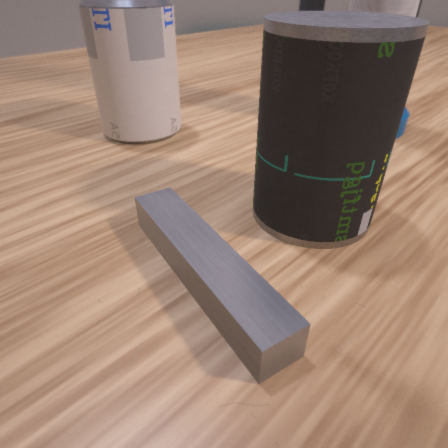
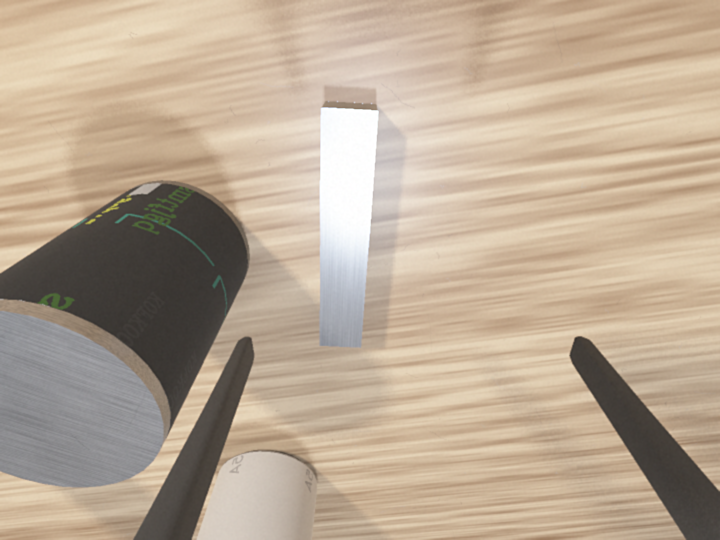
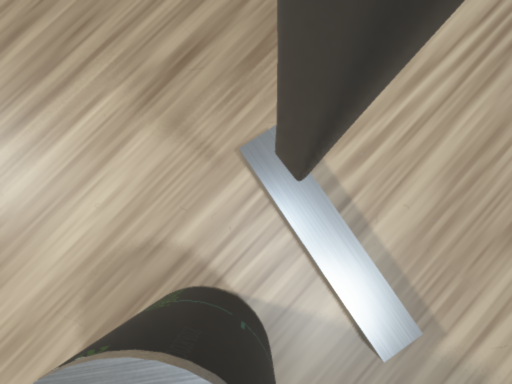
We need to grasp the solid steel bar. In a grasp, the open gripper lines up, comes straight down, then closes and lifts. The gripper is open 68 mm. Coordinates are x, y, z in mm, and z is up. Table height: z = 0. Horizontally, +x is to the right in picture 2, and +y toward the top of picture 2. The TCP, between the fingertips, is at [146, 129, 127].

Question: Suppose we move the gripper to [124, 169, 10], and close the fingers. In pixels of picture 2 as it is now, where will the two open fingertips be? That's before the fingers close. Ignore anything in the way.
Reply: [254, 86] and [419, 85]

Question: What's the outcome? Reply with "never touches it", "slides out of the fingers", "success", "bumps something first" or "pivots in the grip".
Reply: never touches it
